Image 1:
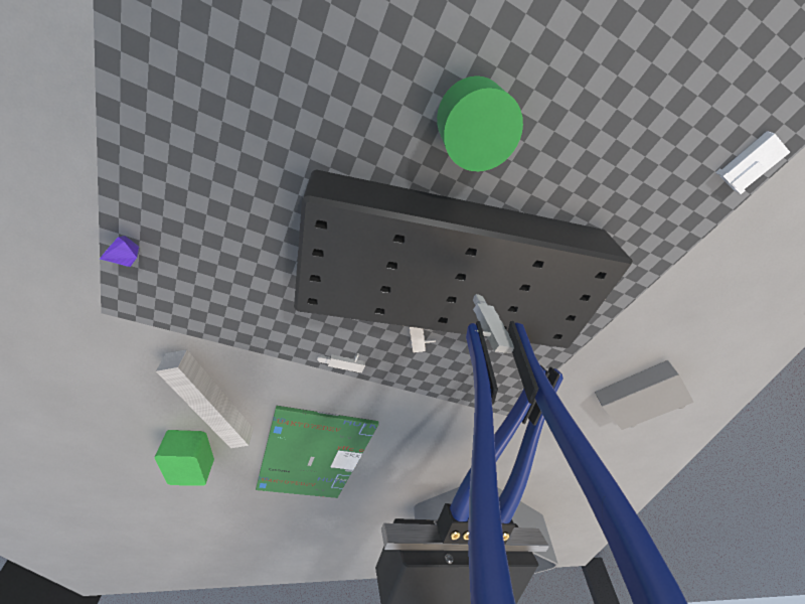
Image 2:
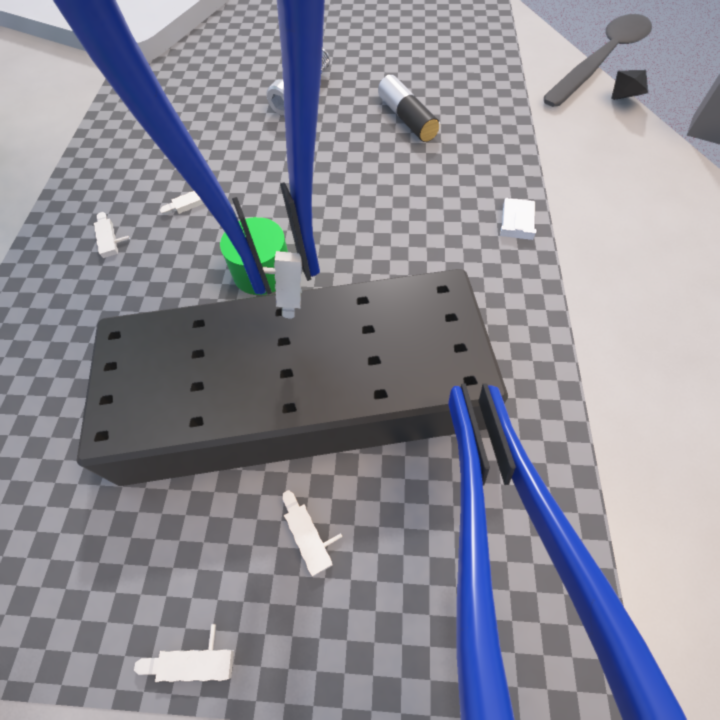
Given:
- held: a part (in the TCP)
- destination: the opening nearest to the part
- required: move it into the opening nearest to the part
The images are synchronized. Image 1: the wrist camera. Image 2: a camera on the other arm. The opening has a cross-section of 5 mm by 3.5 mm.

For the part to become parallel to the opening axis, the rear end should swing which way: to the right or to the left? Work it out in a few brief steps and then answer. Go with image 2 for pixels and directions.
Leading end at (288, 316)
30 mm back along its center line: (288, 258)
If it were straight, that would be at (272, 259)
The difference has a component of 15.4 px to the right
At about 3.35 px/mm, that's 15.4 / 3.35 = 4.6 mm
Its rear end leans asin(4.6 / 30) = 9° that way, so its leading end points to the left
=> left
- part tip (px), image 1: (476, 295)
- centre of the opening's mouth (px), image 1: (461, 276)
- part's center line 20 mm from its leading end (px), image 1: (494, 328)
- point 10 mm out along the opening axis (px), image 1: (464, 290)
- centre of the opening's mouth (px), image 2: (283, 341)
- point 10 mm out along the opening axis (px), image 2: (278, 327)
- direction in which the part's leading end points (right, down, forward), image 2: [-0.13, 0.50, 0.86]
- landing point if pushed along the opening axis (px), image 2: (294, 337)
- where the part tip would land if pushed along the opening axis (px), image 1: (470, 276)
